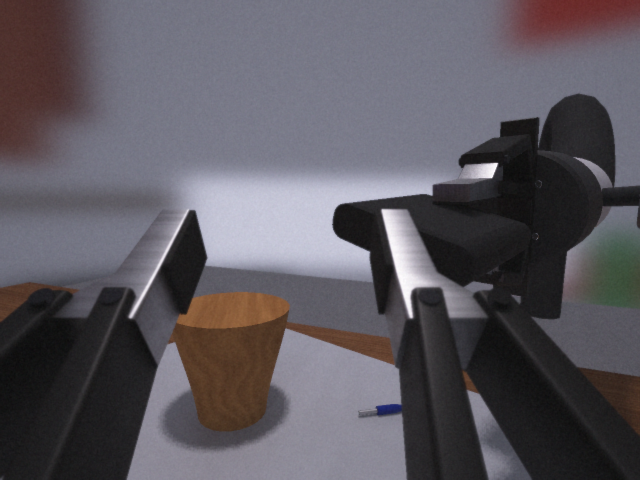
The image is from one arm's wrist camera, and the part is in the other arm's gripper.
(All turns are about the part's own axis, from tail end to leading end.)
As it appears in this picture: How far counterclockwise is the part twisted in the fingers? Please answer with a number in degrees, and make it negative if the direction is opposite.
-15.2
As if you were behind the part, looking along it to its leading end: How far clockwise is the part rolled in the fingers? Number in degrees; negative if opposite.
-15.2
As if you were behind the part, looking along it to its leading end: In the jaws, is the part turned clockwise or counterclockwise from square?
counterclockwise
